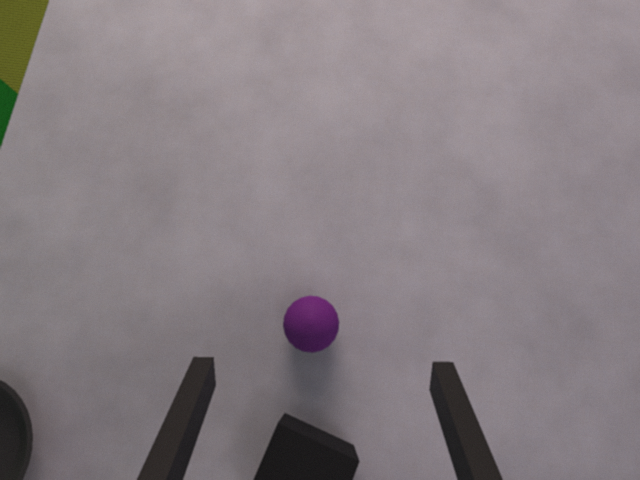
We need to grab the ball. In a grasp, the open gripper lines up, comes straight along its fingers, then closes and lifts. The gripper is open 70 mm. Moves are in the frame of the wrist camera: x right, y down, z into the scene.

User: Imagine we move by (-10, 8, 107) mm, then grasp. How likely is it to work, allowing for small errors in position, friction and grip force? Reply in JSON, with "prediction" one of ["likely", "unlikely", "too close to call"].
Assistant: {"prediction": "likely"}

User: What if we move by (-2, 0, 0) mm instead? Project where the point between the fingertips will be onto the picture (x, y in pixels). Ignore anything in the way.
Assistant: (317, 373)

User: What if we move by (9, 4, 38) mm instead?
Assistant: (344, 355)
